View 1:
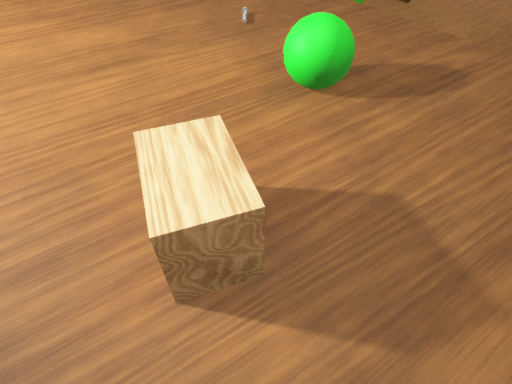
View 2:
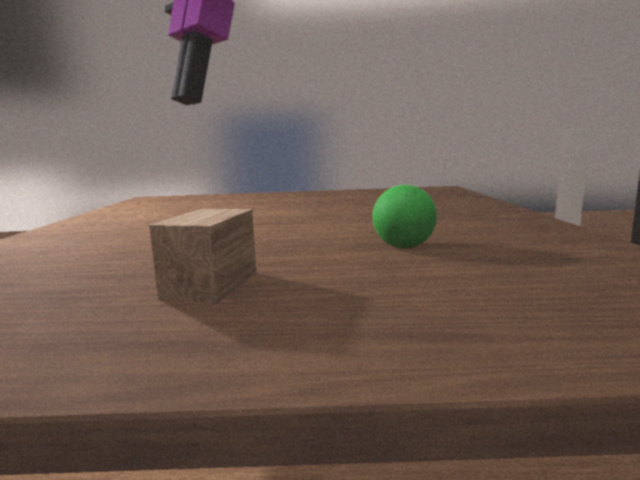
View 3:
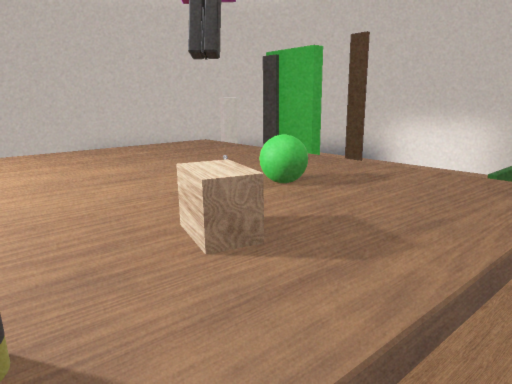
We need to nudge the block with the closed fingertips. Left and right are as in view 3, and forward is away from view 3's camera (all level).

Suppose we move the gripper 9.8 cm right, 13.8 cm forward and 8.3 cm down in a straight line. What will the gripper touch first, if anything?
Nothing
